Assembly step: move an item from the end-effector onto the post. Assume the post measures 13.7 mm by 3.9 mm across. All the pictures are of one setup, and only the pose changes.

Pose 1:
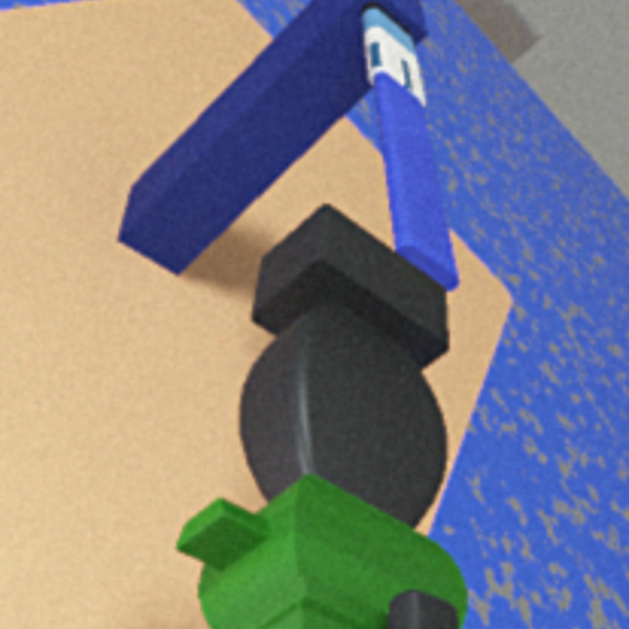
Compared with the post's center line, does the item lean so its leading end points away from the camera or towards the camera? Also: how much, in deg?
Towards, 1°
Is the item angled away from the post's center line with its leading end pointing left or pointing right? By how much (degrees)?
Right, 5°
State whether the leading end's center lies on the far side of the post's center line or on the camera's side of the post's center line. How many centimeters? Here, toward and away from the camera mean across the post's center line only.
Camera's side, 0.98 cm
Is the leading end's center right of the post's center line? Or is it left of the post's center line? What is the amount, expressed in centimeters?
Left, 1.14 cm
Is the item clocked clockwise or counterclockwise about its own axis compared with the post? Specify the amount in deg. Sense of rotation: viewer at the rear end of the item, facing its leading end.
0°
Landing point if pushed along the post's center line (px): (352,231)
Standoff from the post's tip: 1.11 cm

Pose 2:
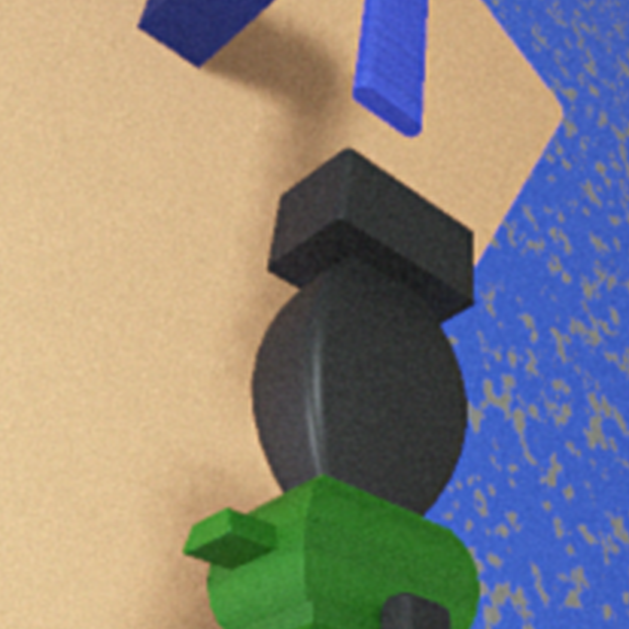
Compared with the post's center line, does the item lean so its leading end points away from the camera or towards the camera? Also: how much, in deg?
0°
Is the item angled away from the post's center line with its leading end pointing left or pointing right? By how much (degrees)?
0°
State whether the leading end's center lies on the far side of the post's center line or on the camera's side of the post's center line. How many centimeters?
0.00 cm
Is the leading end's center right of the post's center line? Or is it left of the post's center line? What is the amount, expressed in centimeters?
0.00 cm
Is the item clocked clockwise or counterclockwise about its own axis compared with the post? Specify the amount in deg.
0°
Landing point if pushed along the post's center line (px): (388,112)
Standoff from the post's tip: 2.16 cm

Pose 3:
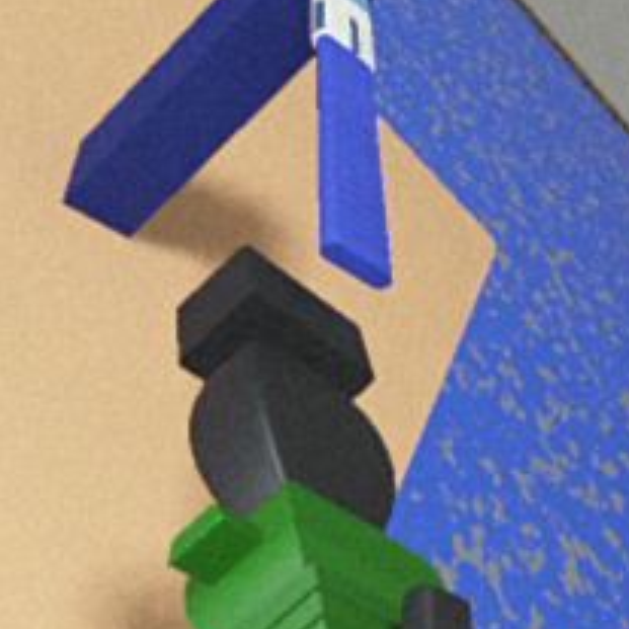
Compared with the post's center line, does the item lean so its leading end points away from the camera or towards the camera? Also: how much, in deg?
Away, 10°
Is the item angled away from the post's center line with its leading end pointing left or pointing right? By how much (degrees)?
Left, 8°
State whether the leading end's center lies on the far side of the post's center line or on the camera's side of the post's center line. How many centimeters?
Far side, 0.74 cm
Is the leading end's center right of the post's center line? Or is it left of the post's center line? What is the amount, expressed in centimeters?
Left, 1.29 cm
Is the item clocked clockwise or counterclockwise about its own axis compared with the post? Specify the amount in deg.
Clockwise, 6°
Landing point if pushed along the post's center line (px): (271,303)
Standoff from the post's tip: 0.32 cm

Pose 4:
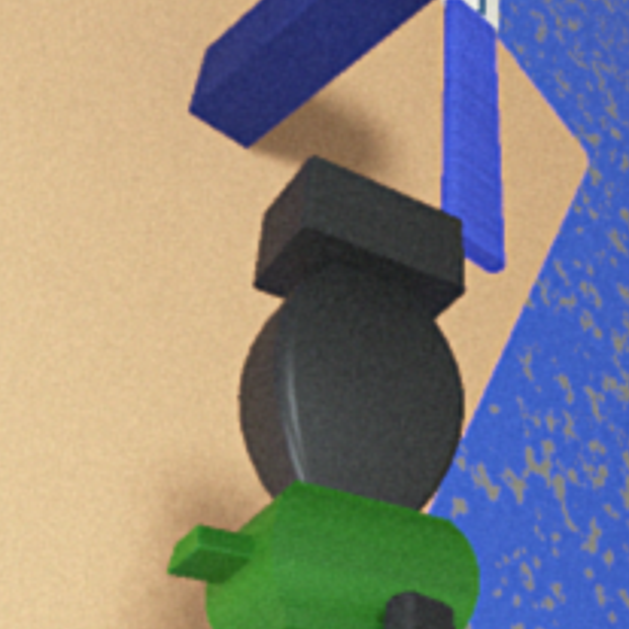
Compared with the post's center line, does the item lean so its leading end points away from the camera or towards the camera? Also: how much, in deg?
0°
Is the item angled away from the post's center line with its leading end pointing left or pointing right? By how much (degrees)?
Left, 2°
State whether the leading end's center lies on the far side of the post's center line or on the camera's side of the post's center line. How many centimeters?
Camera's side, 1.61 cm
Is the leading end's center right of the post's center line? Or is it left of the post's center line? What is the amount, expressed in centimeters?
Left, 1.67 cm
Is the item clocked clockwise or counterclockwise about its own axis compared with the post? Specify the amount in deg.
Counterclockwise, 12°
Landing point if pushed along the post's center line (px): (367,180)
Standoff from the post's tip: 0.72 cm

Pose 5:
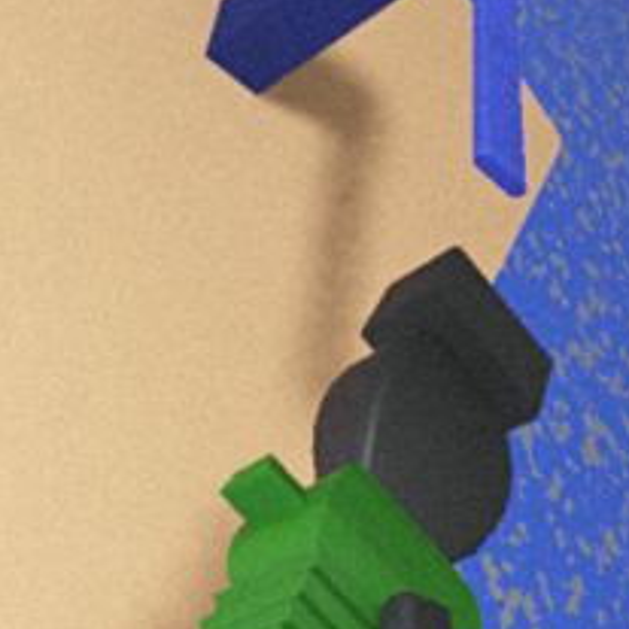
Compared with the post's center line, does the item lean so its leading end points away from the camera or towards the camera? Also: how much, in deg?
Away, 22°
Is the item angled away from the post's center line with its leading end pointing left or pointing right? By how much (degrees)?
Right, 13°
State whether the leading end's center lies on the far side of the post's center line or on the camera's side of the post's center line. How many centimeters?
Camera's side, 0.23 cm
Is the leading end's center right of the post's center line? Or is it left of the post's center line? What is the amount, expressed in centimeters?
Left, 0.53 cm
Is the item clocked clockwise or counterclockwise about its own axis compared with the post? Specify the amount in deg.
Counterclockwise, 3°
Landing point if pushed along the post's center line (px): (470,168)
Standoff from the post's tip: 3.38 cm

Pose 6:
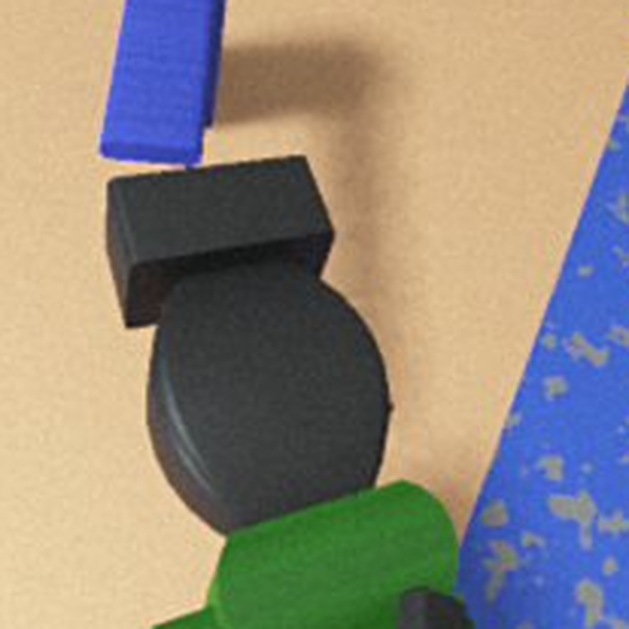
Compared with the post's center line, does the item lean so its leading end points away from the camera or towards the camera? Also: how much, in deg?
Towards, 2°
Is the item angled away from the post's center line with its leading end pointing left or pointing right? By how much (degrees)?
Left, 17°
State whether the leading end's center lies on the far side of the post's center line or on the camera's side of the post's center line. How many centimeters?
Camera's side, 0.43 cm
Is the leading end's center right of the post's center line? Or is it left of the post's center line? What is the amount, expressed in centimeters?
Right, 0.76 cm
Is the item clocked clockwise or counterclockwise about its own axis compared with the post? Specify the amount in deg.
Clockwise, 1°
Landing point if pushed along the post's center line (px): (210,139)
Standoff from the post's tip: 1.08 cm

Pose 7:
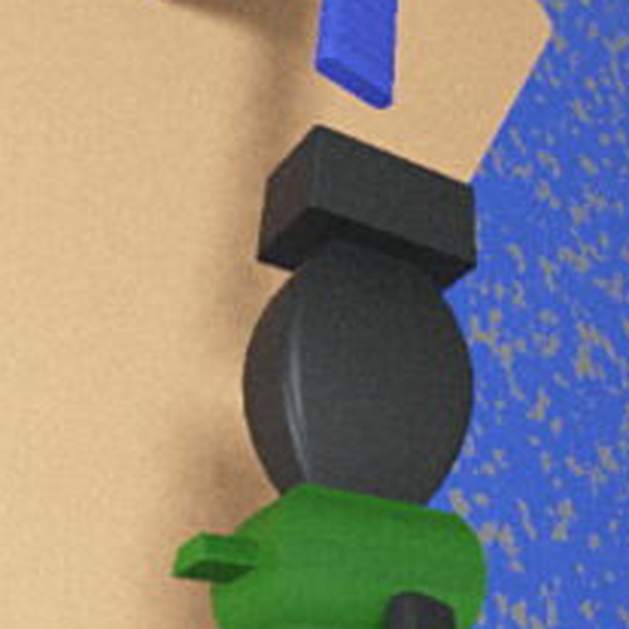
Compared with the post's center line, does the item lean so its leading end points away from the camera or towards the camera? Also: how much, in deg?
0°
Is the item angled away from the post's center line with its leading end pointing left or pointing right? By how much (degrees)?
0°
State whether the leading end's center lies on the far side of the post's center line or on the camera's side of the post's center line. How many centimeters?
Far side, 0.27 cm
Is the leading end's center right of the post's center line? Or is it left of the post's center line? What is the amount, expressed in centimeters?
Right, 0.33 cm
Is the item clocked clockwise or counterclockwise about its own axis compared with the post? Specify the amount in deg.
Counterclockwise, 11°
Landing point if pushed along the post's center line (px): (376,98)
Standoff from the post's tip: 1.55 cm
